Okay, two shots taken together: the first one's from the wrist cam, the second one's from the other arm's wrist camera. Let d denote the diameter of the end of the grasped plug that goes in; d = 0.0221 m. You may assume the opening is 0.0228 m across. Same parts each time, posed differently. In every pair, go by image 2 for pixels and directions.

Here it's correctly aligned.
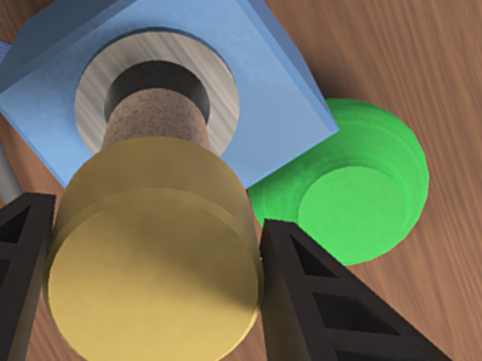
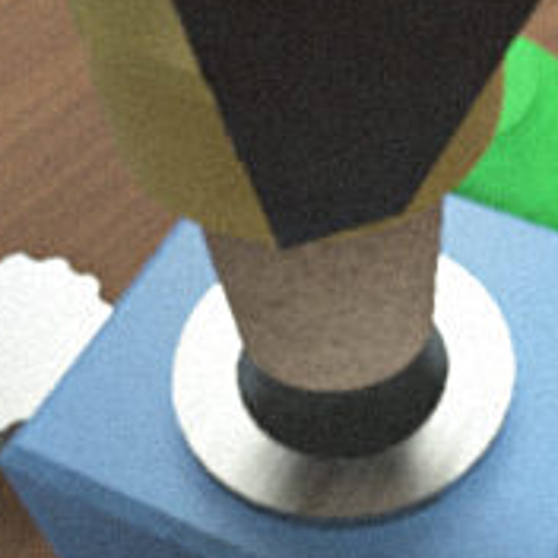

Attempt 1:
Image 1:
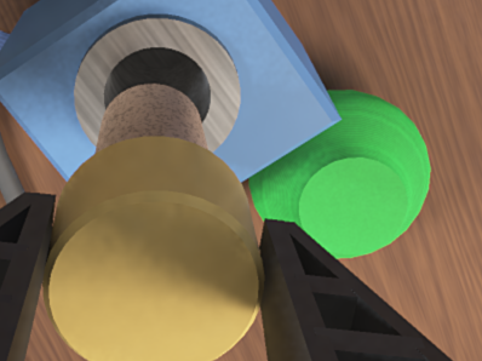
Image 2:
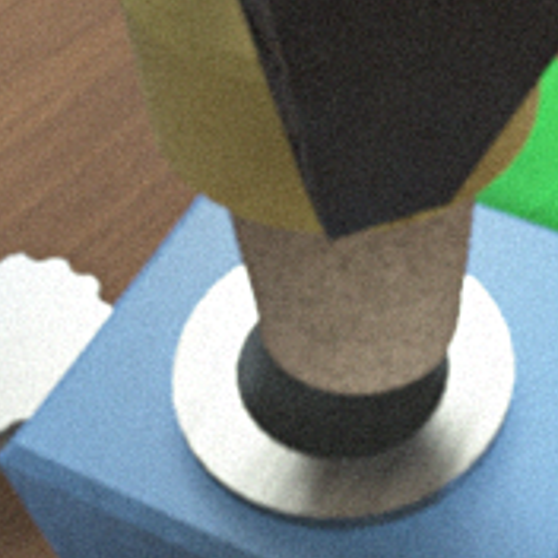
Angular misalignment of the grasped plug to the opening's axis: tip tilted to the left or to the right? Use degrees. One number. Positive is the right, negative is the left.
-1
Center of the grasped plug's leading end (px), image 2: (360, 309)
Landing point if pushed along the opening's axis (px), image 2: (365, 365)
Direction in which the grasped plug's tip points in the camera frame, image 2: [0.01, 0.57, 0.82]
